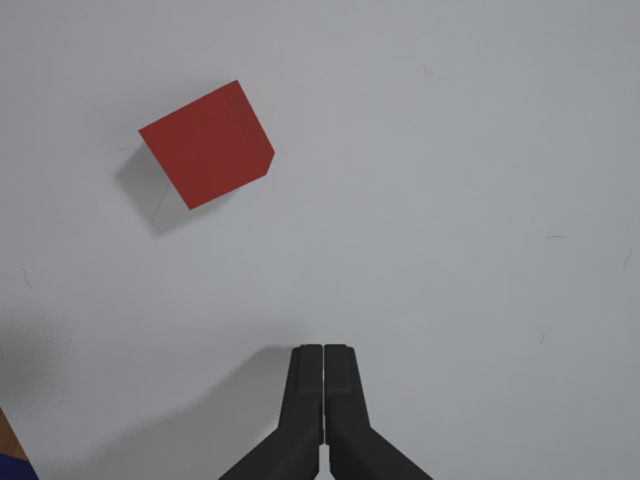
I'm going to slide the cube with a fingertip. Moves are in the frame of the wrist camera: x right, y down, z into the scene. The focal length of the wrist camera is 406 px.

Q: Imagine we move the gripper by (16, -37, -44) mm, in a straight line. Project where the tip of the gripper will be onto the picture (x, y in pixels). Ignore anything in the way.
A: (401, 265)

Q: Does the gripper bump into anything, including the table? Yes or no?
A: No

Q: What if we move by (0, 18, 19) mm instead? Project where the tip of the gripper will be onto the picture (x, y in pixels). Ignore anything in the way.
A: (323, 403)

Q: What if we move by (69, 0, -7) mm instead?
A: (548, 377)

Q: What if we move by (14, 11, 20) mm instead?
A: (359, 383)

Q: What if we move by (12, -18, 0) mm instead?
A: (360, 316)

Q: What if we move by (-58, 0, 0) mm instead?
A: (144, 370)

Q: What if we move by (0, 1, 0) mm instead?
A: (323, 372)
